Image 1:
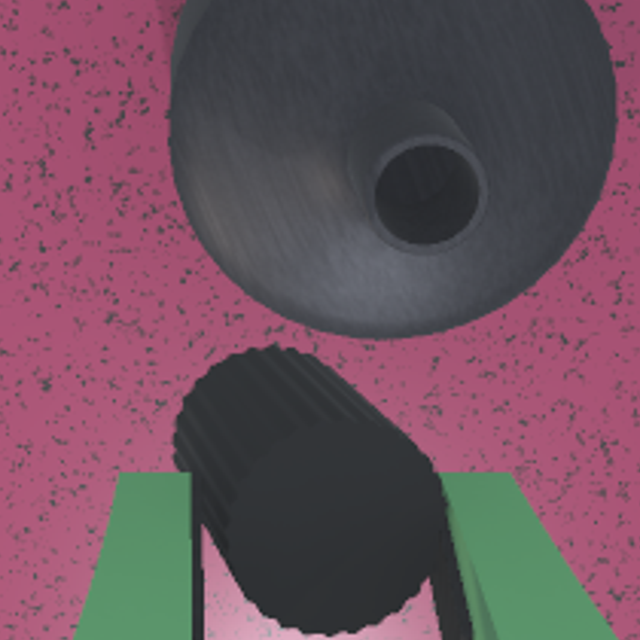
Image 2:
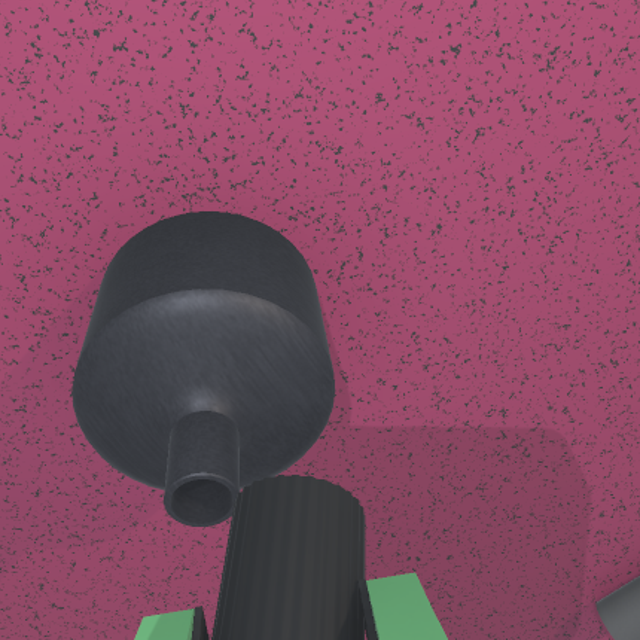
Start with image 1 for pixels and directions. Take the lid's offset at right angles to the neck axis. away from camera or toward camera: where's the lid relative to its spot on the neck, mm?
away from camera, 13.0 mm
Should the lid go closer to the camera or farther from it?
Closer
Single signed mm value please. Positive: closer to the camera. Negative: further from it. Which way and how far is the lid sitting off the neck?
-13.0
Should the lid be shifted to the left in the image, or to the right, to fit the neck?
It should be shifted to the right.
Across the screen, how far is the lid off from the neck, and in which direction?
24.4 mm to the left
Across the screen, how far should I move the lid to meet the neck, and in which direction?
24.4 mm to the right
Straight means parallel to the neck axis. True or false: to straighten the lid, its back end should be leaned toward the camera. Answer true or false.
false
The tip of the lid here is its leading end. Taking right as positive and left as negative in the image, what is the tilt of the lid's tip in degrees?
-13°
